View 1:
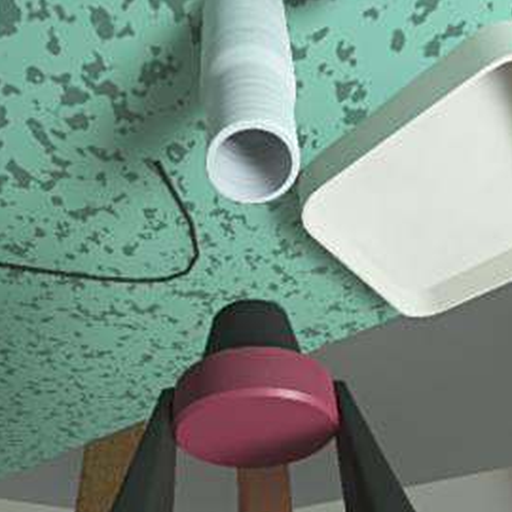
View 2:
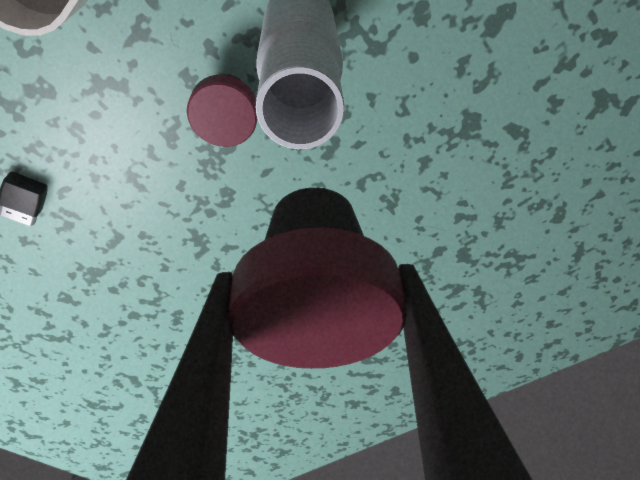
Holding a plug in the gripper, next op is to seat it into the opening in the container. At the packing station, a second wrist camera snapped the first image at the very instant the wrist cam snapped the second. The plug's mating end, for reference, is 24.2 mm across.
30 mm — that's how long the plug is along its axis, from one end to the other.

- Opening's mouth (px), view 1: [252, 166]
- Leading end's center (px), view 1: [250, 326]
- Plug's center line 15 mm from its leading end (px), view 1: [253, 377]
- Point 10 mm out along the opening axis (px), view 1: [254, 188]
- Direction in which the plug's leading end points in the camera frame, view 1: [-0.04, -0.80, 0.60]
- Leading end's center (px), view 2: [313, 218]
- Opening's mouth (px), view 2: [300, 110]
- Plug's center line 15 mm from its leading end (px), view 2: [315, 268]
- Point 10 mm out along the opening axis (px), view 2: [300, 124]
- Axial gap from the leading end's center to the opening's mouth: 59 mm
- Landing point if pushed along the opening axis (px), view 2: [308, 108]
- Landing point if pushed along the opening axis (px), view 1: [243, 168]

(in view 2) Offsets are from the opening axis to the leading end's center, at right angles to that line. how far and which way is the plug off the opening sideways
3 mm right

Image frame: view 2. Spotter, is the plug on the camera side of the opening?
Yes

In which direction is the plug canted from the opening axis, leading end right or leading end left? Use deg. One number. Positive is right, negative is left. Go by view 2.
0

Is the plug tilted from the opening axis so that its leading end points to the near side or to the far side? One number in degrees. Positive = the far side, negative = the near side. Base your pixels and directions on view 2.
-7

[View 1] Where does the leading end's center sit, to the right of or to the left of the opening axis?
Left

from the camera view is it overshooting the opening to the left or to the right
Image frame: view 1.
to the left
